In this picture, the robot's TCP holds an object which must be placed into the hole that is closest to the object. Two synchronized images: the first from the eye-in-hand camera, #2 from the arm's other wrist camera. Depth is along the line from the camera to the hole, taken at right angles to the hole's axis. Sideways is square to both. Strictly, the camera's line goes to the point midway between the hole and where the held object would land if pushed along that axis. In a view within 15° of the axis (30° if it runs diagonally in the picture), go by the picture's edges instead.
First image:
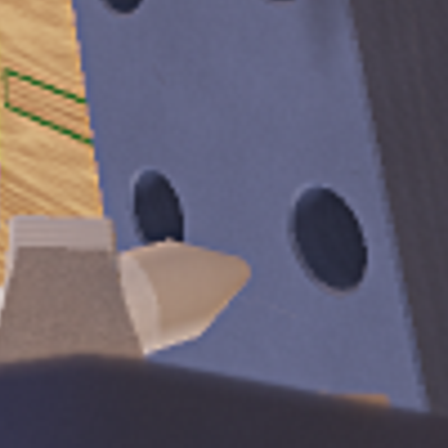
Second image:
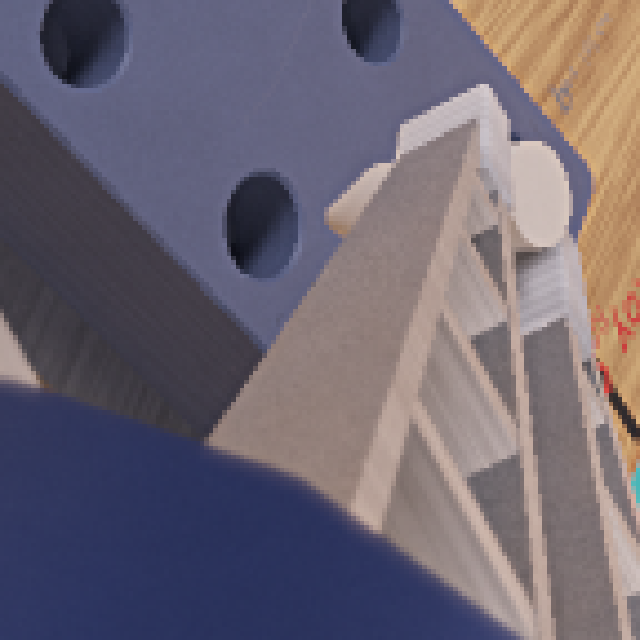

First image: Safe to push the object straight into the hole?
Yes. It's lined up and straight, so slide it straight in.

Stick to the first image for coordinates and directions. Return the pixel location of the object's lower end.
[242, 269]

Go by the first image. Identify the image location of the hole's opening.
[325, 238]

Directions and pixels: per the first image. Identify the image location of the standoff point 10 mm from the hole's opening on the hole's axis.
[271, 254]

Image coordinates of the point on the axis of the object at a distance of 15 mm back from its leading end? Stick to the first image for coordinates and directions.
[153, 296]

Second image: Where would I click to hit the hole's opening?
[265, 225]

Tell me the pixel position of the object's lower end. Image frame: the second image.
[333, 217]

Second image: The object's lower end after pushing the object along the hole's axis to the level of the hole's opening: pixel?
[261, 226]

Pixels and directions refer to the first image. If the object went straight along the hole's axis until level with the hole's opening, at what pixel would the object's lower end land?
[328, 243]

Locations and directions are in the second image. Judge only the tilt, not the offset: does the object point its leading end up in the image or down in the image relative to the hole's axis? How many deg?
0 deg
